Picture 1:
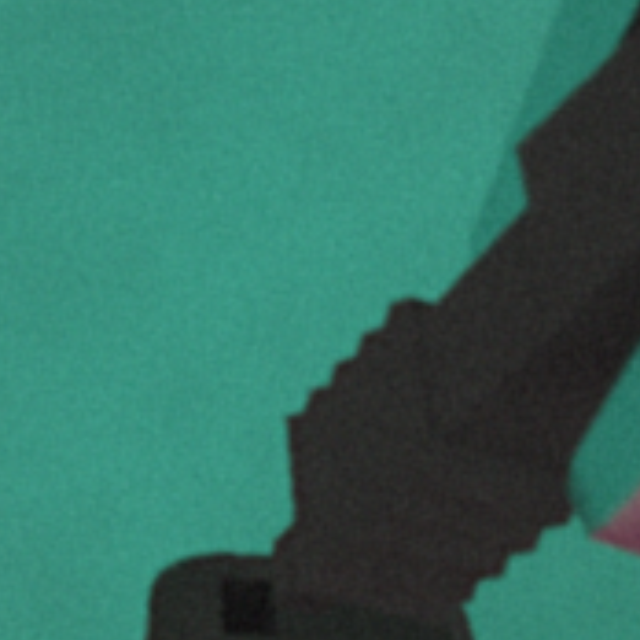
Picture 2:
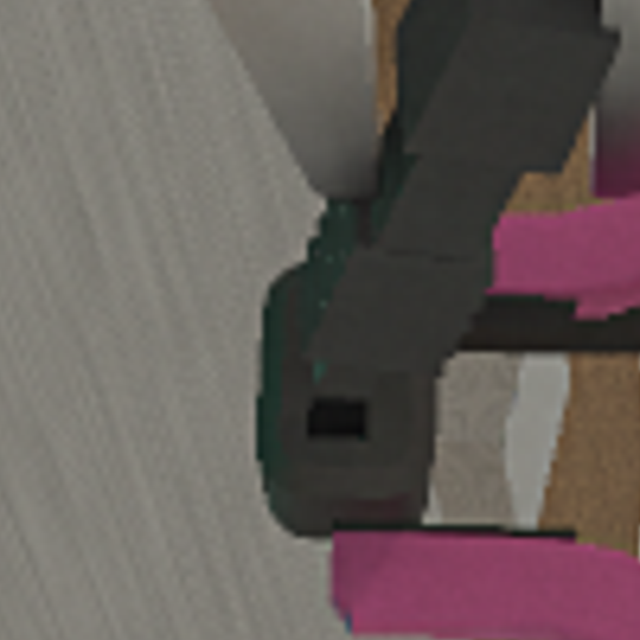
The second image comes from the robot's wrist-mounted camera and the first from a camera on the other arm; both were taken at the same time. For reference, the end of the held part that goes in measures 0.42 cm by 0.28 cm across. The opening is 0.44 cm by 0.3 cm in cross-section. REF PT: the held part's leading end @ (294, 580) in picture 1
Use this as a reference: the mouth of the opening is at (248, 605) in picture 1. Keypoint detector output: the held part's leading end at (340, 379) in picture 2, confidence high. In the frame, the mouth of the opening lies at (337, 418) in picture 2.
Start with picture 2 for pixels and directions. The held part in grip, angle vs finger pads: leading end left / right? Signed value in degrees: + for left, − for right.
20
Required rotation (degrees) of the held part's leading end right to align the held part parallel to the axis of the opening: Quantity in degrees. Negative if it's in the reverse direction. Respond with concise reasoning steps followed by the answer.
Leading end at (340, 379)
30 mm back along its center line: (468, 118)
If it were straight, that would be at (335, 248)
The difference has a component of 142.5 px right
At about 15.59 px/mm, that's 142.5 / 15.59 = 9.1 mm
Its back end leans asin(9.1 / 30) = 18° that way, so its leading end points left
Answer: 18
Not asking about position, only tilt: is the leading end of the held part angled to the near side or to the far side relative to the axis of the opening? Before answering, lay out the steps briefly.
Leading end at (340, 379)
30 mm back along its center line: (468, 118)
If it were straight, that would be at (335, 248)
The difference has a component of 141.5 px to the far side
At about 14.53 px/mm, that's 141.5 / 14.53 = 9.7 mm
Its back end leans asin(9.7 / 30) = 19° that way, so its leading end points to the near side
Answer: near side
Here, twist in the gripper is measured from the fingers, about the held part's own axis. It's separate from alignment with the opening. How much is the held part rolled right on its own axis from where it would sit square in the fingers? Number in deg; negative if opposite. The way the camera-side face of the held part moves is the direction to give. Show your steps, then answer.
Across its leading end, its midline runs from (314, 376) to (367, 383)
Square in the fingers, that would run from (314, 374) to (367, 385)
So it's rolled about 6° right
Answer: 6
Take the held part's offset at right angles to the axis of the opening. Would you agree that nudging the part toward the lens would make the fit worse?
No
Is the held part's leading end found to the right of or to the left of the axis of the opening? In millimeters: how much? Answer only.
0.4 mm right
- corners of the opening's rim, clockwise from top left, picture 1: (220, 577), (270, 579), (277, 634), (225, 631)
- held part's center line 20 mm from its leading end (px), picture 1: (489, 398)
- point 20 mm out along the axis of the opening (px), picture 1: (286, 327)
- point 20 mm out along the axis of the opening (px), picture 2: (333, 343)
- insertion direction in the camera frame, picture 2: [-0.04, 0.33, 0.94]
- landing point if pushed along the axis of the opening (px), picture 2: (341, 388)
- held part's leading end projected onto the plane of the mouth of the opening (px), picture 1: (290, 609)
